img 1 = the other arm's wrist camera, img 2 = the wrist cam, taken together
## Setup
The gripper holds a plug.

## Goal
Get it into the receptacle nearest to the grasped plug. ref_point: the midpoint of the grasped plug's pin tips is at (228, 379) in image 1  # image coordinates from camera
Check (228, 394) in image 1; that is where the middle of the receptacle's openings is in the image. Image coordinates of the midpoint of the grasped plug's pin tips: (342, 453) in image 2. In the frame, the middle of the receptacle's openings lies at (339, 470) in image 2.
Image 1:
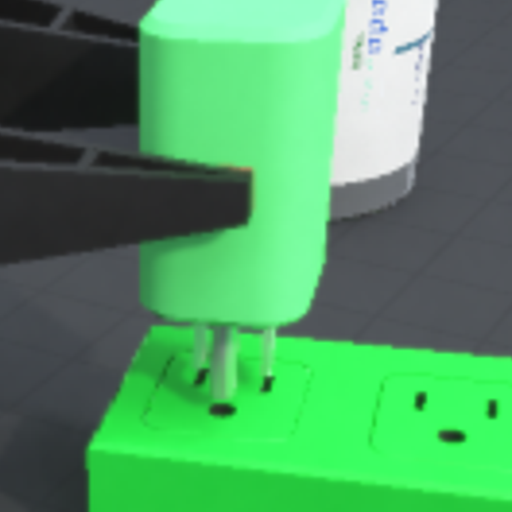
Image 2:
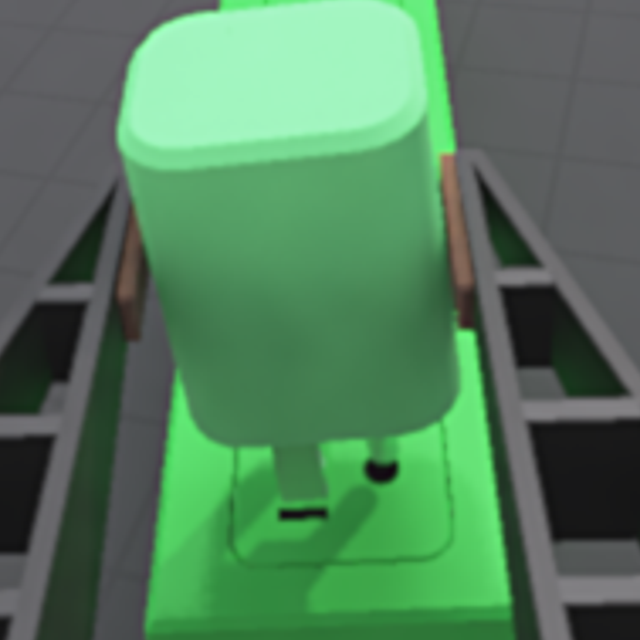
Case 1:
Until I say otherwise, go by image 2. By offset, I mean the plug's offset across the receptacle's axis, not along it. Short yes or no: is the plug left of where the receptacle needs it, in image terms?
No
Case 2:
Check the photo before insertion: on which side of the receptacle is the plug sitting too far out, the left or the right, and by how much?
The right, 0.7 mm
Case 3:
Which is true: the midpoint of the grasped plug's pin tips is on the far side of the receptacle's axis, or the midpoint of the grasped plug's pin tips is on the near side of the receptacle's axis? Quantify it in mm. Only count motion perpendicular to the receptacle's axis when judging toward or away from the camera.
near side, 0.2 mm
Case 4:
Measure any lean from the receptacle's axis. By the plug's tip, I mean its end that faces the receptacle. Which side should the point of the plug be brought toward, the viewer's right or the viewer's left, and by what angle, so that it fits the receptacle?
The viewer's left, 1.6°
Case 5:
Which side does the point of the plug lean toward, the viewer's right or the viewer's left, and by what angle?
The viewer's right, 1.6°
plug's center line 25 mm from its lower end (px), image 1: (234, 250)
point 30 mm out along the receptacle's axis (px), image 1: (234, 242)
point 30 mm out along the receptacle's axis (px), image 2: (316, 313)
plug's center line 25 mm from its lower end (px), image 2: (317, 321)
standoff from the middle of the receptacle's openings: 3.5 mm
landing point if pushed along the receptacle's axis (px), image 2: (344, 471)
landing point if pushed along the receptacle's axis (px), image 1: (227, 396)
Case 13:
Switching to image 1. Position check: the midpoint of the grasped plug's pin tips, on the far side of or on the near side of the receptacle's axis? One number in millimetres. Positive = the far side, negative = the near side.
-0.7
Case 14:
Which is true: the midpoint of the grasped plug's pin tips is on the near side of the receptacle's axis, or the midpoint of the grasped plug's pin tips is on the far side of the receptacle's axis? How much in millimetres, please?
near side, 0.7 mm
